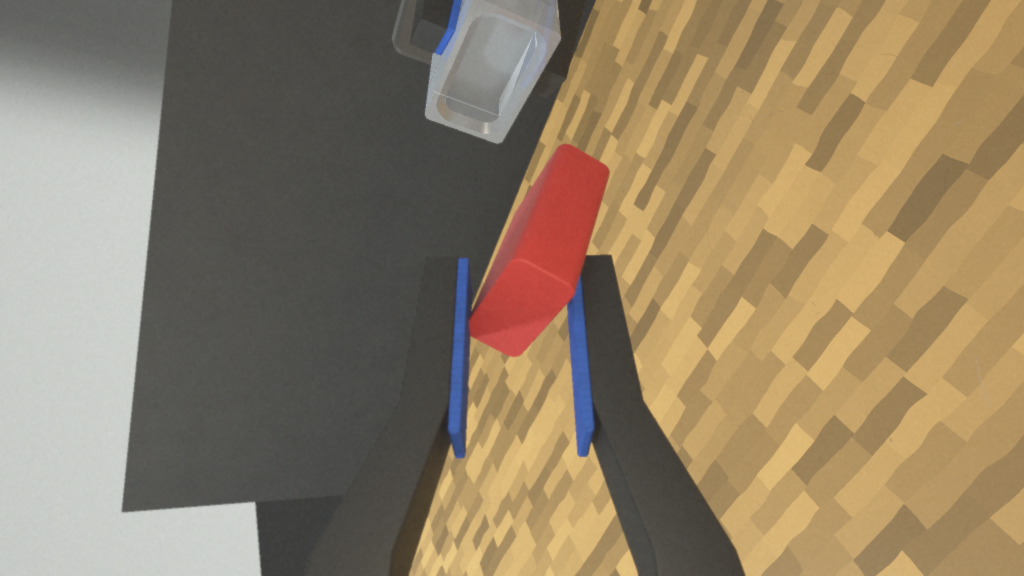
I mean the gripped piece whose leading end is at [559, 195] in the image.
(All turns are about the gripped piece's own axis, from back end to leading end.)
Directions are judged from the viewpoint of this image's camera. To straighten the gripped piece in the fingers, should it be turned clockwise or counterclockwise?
counterclockwise
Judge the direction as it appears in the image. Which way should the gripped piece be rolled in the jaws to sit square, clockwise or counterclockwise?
counterclockwise
